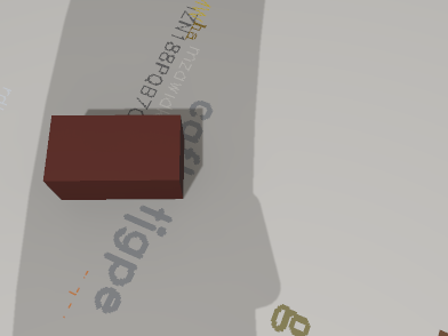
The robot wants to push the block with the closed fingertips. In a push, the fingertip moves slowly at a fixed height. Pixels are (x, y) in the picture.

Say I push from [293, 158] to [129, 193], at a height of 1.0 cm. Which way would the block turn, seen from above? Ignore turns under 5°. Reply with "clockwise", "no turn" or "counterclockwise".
clockwise
